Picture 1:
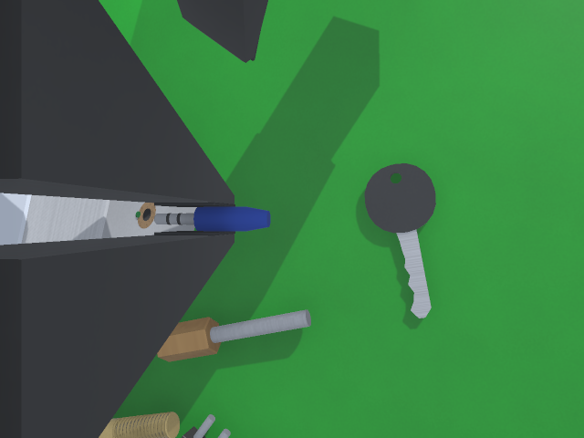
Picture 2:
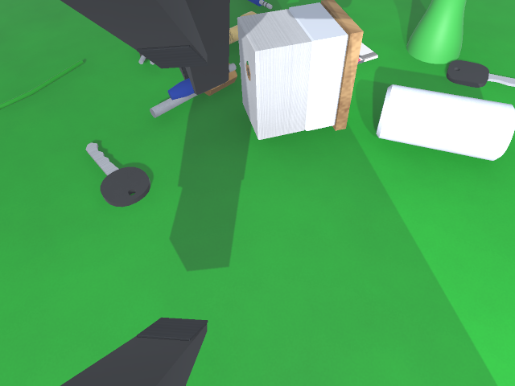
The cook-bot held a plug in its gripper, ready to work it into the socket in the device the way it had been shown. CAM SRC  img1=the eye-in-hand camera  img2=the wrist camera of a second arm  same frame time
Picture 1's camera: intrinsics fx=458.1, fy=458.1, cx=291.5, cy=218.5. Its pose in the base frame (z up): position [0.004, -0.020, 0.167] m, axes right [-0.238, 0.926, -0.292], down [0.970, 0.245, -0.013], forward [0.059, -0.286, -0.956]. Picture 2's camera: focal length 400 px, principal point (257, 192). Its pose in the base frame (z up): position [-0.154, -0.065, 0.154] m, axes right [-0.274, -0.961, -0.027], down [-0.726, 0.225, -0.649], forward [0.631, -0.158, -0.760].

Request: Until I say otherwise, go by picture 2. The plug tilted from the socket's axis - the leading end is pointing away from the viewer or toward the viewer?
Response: away

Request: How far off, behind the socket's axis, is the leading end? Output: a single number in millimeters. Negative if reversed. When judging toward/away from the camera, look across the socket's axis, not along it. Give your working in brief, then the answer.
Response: Picture 2: leading end at (235, 65), socket at (248, 71)
Picture 1: leading end at (155, 218), socket at (146, 214)
Let g be the gap along the axis, d the offset away from picture 2's camera, and s the offset downward in picture 2
s ≈ -3.9 mm
In picture 2 it looks 6.0 mm out along the axis: 0.98 g + 0.2 d = 6.0
In picture 1 it looks 0.5 mm across the axis (down is positive): 0.75 d - 0.66 s = 0.5
Solving: g = 6.7 mm, d = -2.8 mm
So: -2.8
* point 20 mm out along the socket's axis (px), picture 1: (200, 230)
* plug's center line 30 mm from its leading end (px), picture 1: (249, 218)
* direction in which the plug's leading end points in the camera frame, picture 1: [-0.98, 0.00, 0.19]
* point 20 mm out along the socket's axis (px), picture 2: (210, 78)
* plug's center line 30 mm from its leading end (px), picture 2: (181, 90)
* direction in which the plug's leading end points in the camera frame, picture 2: [0.86, -0.46, 0.22]
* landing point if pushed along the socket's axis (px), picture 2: (248, 63)
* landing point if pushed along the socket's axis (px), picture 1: (138, 213)

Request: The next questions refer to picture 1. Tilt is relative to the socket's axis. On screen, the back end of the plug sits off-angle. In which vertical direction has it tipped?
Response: Up
